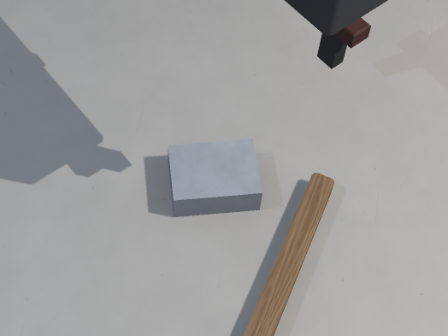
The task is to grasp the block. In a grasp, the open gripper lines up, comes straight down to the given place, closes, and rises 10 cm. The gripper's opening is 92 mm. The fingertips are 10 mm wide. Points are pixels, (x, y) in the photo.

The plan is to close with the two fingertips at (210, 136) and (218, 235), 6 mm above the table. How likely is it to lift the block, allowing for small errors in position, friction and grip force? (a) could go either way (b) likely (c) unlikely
b
